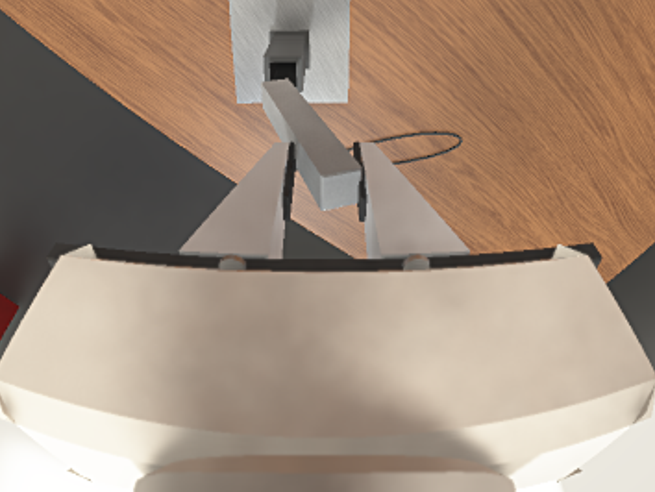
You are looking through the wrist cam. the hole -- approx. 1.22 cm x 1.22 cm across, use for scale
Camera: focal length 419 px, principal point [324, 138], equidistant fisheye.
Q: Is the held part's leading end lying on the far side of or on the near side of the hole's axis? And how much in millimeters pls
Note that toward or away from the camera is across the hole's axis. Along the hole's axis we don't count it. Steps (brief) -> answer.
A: Tip at [274, 92], hole at [283, 74]
Gap along the axis ≈ 13.3 mm
Pushed straight in, it lands at [278, 81]
Its miss has a component of 8.2 px to the far side
Scale that way ≈ 2.03 px/mm
Offset = 8.2 / 2.03 = 4.0 mm
=> Far side, 4.0 mm

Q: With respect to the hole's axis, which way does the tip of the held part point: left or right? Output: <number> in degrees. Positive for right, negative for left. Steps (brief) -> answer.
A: Tip at [274, 92]
50 mm back along its center line: [310, 144]
If it were straight, that would be at [258, 151]
The difference has a component of 47.9 px right
At about 3.05 px/mm, that's 47.9 / 3.05 = 15.7 mm
Its rear end leans asin(15.7 / 50) = 18° that way, so its tip points left
=> -18

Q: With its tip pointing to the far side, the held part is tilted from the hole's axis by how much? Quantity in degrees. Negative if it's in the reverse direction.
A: 7

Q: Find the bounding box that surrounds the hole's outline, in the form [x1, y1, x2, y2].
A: [269, 62, 296, 87]

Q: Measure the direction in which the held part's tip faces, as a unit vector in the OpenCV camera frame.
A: [-0.33, -0.43, 0.84]
